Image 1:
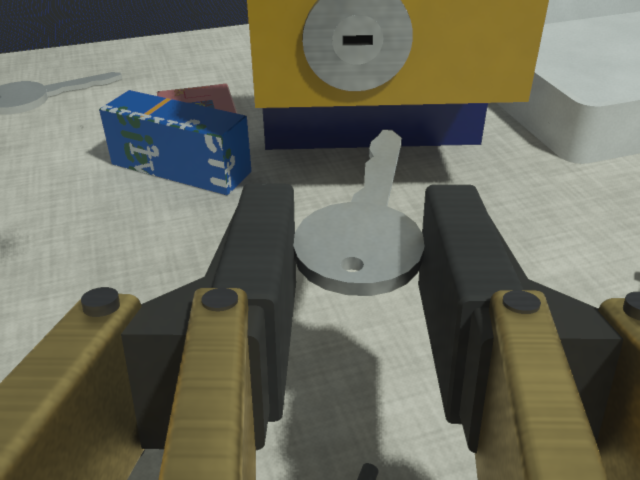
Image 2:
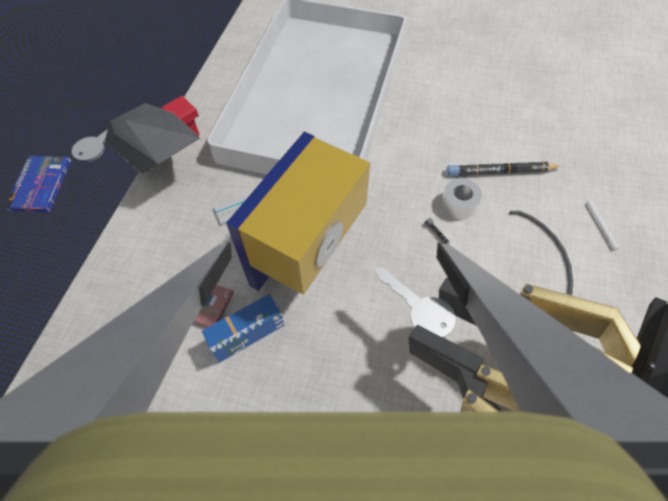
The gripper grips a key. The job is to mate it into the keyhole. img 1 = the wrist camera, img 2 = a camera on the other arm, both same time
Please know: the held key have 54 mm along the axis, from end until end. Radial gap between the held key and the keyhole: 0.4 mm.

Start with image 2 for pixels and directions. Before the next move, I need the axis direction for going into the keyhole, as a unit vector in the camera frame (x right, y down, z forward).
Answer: [-0.86, -0.44, 0.26]
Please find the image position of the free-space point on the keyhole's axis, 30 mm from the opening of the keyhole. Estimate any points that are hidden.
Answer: (376, 268)
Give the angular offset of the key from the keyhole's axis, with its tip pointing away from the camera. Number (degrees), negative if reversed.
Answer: +6
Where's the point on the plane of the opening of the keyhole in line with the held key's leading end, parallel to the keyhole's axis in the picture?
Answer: (335, 248)
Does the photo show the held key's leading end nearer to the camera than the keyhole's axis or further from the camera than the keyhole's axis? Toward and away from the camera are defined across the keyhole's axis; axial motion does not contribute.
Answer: further
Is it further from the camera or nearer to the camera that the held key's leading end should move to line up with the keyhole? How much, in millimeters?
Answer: 13.0 mm nearer
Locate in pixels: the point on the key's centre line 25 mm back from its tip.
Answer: (408, 297)
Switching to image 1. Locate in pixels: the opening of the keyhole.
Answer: (357, 40)
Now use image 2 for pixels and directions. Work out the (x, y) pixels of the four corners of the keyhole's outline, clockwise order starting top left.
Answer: (333, 238), (333, 241), (326, 251), (326, 248)
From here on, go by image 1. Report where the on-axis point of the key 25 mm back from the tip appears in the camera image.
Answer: (372, 193)
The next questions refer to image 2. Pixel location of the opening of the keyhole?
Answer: (330, 244)
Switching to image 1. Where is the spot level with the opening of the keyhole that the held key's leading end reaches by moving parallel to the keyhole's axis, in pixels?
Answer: (375, 83)
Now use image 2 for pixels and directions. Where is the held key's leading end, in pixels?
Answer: (375, 269)
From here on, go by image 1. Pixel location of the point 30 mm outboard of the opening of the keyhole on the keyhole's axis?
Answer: (368, 91)
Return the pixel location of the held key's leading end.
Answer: (387, 133)
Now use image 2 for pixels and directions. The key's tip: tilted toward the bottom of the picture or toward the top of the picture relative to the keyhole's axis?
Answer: up
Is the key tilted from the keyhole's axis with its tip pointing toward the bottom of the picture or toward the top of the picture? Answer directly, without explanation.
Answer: up
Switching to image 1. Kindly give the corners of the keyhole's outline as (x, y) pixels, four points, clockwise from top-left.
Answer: (342, 35), (373, 34), (372, 45), (342, 45)
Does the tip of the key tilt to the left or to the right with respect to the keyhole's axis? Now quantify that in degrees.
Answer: 13 degrees right
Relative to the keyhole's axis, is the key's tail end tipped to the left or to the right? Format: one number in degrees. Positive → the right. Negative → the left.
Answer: -13
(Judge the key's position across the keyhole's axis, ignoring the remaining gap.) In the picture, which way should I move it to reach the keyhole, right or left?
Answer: left
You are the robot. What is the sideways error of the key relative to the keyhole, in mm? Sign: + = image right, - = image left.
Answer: +2.1 mm
